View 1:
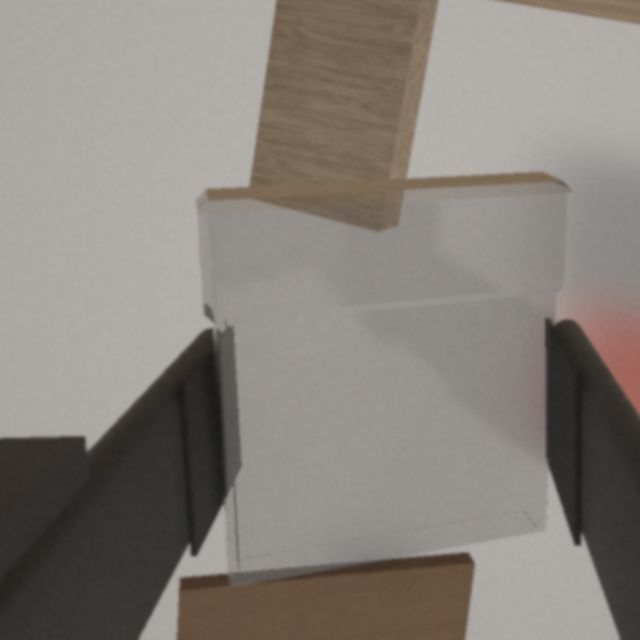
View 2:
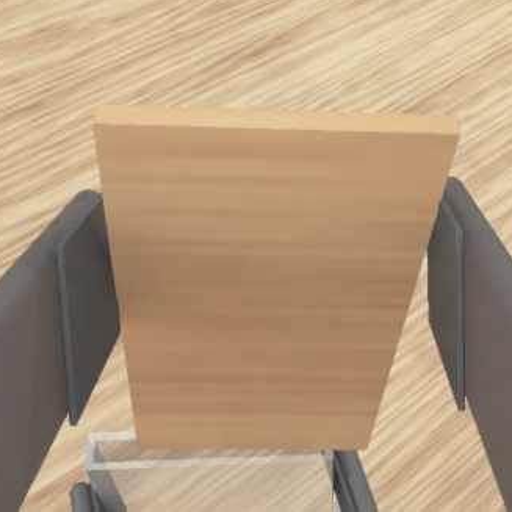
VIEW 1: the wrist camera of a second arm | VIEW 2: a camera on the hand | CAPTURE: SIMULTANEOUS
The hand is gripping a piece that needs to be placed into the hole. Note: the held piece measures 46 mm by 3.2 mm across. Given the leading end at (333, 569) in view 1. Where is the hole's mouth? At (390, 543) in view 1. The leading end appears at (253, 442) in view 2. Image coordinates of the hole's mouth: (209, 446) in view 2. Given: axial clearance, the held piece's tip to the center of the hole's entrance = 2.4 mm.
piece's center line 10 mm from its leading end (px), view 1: (328, 625)
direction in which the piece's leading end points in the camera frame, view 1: [0.11, -0.97, -0.22]
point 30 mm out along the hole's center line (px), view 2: (192, 379)
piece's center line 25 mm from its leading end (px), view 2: (258, 386)
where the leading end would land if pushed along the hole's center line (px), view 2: (254, 447)
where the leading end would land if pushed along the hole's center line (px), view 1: (333, 555)

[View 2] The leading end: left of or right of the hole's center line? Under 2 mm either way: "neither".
right

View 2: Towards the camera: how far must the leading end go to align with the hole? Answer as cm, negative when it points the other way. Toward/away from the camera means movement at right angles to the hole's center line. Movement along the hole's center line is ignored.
-0.26

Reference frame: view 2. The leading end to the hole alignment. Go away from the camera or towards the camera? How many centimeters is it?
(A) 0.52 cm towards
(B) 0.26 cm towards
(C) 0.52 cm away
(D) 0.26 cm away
D

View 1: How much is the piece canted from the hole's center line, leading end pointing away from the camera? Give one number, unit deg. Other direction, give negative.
1
